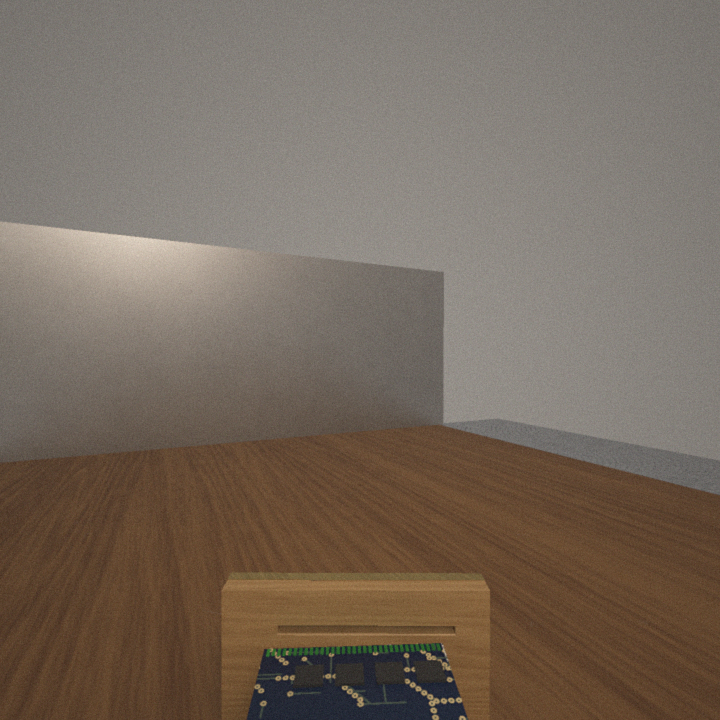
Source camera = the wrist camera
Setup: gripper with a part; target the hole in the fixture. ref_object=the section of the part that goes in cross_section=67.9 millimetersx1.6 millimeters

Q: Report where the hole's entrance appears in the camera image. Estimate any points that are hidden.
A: [366, 630]

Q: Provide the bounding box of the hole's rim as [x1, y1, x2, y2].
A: [277, 626, 455, 634]

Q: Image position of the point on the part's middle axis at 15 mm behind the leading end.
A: [355, 679]

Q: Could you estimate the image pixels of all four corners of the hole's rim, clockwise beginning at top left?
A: [277, 626], [455, 627], [455, 634], [277, 634]

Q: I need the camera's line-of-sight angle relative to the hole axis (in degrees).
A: 34

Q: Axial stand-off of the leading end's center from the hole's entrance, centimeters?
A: 0.4 cm

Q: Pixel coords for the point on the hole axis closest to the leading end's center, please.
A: [366, 637]

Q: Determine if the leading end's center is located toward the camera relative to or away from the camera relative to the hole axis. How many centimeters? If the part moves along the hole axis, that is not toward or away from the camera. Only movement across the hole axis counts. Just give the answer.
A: 0.4 cm away

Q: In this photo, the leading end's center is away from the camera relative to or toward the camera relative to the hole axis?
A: Away

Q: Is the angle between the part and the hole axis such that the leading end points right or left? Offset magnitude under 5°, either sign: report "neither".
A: neither

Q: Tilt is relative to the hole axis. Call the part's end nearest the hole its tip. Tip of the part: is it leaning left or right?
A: Left.

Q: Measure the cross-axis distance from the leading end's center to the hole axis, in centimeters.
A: 0.6
